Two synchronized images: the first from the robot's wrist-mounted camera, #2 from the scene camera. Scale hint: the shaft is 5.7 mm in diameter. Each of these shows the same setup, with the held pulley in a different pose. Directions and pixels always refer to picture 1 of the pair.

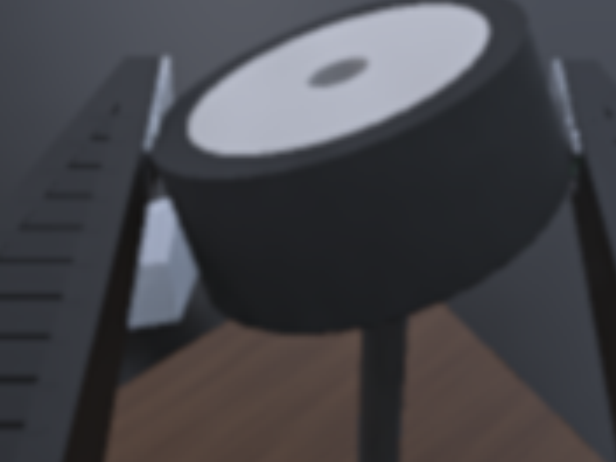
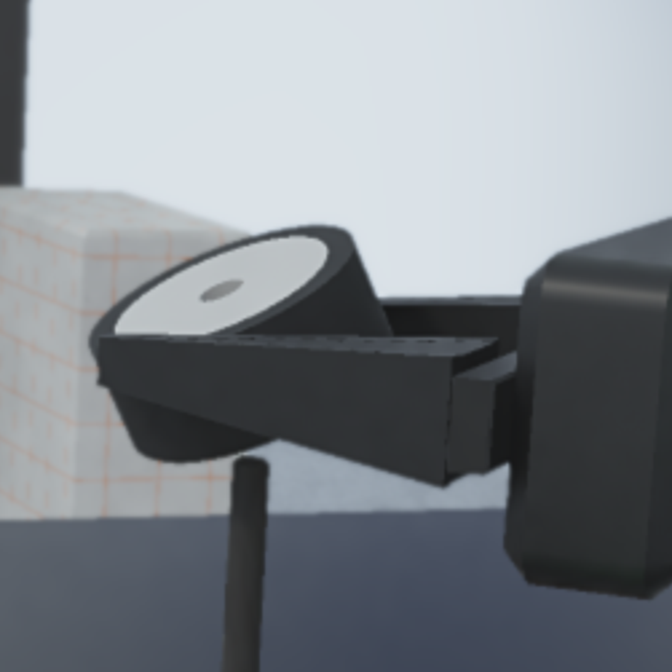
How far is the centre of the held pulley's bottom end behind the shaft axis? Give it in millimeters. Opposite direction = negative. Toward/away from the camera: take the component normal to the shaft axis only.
-1.8
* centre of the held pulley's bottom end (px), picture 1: (388, 216)
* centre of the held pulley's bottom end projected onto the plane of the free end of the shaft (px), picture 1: (386, 276)

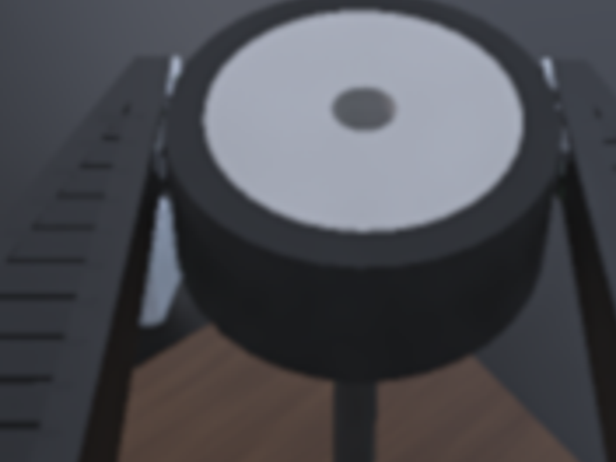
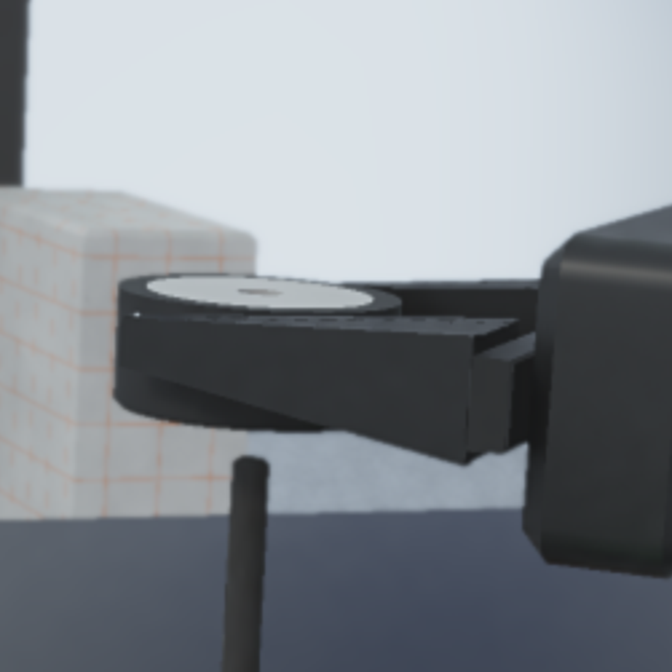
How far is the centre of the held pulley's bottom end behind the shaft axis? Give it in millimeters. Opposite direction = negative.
0.0
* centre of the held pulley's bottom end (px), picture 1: (360, 224)
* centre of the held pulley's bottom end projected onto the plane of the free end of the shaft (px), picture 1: (359, 268)
